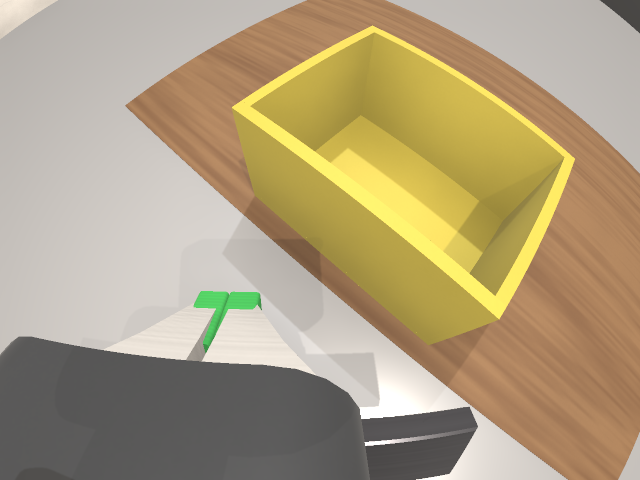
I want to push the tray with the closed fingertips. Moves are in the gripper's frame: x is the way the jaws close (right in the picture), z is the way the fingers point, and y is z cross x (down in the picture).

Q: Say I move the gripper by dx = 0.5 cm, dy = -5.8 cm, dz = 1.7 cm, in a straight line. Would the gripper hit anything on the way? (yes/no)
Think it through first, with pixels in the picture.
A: Path of the gripper's tip: (230, 301) to (243, 112)
Height above the table: 1.6 cm to 4.7 cm
After 4.4 cm, a finger hits the tray at (268, 151).
Answer: yes

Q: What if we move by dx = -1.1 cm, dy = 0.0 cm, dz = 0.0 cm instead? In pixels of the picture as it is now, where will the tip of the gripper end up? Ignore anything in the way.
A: (198, 300)

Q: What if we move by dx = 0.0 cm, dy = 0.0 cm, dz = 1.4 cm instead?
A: (238, 279)

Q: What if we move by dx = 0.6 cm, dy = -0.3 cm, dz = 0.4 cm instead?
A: (249, 286)

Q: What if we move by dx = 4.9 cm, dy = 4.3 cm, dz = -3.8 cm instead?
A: (385, 470)

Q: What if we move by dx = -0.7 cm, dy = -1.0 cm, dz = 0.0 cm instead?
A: (205, 274)
